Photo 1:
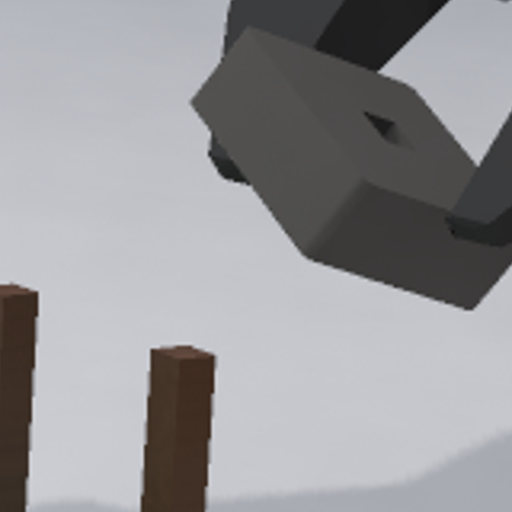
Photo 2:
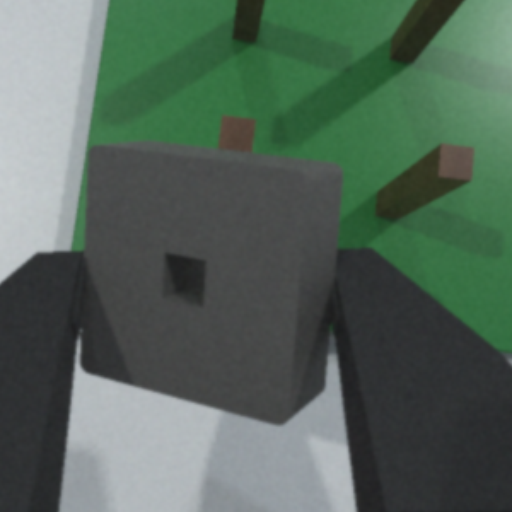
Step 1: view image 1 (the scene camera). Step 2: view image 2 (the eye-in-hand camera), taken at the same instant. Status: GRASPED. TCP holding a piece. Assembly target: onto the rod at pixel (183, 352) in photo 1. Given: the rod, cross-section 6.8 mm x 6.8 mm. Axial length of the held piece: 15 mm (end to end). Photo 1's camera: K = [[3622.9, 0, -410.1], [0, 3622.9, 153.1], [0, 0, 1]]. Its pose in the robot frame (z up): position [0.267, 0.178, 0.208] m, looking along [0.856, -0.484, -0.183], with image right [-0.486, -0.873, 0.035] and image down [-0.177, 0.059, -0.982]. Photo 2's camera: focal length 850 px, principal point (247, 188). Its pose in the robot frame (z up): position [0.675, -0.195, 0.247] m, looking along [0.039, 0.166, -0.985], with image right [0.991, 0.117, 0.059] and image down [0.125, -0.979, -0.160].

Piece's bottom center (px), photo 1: (330, 206)
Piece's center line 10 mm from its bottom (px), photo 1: (370, 156)
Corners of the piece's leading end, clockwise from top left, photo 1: (185, 98), (354, 157), (476, 314), (304, 259)
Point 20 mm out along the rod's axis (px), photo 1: (192, 219)
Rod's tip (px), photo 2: (236, 133)
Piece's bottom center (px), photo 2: (229, 262)
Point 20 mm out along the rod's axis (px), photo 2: (242, 108)
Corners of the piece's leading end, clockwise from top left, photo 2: (140, 139), (345, 163), (325, 396), (130, 347)
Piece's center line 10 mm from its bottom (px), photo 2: (199, 274)
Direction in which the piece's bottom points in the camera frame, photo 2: [0.45, -0.10, 0.89]
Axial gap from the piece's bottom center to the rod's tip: 20.0 mm
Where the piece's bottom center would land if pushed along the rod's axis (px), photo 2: (225, 270)
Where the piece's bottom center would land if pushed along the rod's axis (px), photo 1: (320, 335)
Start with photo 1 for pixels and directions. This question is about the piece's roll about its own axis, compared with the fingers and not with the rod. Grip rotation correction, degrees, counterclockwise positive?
+4.5°
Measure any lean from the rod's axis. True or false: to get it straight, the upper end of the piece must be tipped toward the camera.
False
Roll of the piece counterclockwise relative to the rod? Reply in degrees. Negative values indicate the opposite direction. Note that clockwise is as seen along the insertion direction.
-0.9
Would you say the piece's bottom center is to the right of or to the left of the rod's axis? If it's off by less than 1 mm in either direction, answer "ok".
Right
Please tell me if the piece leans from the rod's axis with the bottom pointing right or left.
Left
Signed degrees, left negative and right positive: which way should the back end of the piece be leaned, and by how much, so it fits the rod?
-32.0°
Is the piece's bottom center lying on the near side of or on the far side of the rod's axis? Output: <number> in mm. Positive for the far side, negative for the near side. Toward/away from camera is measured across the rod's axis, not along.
+18.3
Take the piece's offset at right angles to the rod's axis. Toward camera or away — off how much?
18.3 mm away from the camera.
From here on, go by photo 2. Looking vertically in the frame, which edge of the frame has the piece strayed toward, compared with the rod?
The bottom edge
